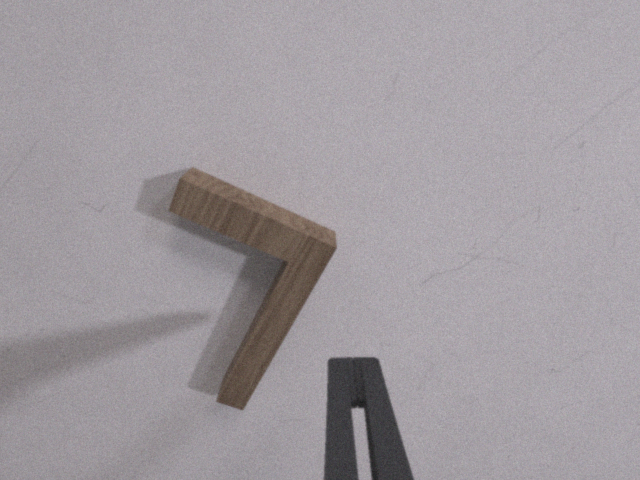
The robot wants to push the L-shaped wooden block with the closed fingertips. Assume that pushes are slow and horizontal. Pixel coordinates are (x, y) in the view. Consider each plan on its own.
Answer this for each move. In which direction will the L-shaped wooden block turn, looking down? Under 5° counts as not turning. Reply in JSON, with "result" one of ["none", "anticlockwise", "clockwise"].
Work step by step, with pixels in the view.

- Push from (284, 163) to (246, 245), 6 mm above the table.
Center of mass: (262, 290)
Looking along the push, its line passes 15 mm right of the center of mass.
Pushing on the right turns it counterclockwise.
Answer: {"result": "anticlockwise"}

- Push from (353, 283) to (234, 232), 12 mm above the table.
Center of mass: (262, 290)
Looking along the push, its line passes 25 mm right of the center of mass.
Pushing on the right turns it counterclockwise.
Answer: {"result": "anticlockwise"}

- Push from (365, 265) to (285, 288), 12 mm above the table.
Center of mass: (262, 290)
The line of the push goes through the center of mass.
The fingertip meets that side 45° from head-on, so it slides along it, and the force ends up right of the center of mass.
That turns it counterclockwise.
Answer: {"result": "anticlockwise"}

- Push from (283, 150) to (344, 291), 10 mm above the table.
Center of mass: (262, 290)
Looking along the push, its line passes 36 mm left of the center of mass.
Pushing on the left turns it clockwise.
Answer: {"result": "clockwise"}

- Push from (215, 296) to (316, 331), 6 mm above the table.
Center of mass: (262, 290)
Looking along the push, its line passes 15 mm right of the center of mass.
Pushing on the right turns it counterclockwise.
Answer: {"result": "anticlockwise"}

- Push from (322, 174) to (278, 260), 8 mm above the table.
Center of mass: (262, 290)
The line of the push goes through the center of mass.
That leaves almost no lever to turn it.
Answer: {"result": "none"}
